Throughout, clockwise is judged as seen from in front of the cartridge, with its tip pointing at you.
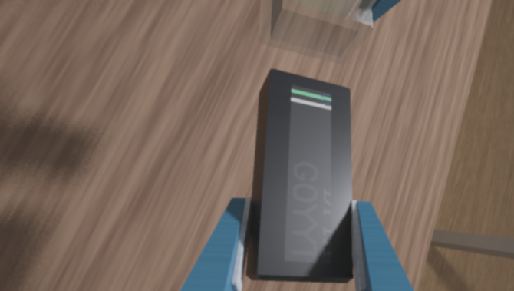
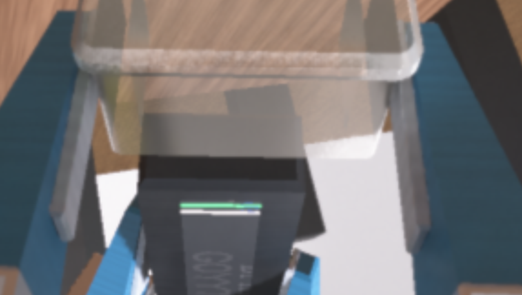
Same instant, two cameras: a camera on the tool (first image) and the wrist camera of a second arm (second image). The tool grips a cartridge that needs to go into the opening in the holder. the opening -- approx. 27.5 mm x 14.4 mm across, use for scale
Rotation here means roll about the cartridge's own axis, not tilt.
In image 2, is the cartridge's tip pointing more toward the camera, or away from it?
toward

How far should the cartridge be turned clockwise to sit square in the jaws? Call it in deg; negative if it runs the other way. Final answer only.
21

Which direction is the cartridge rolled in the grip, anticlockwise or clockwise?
anticlockwise
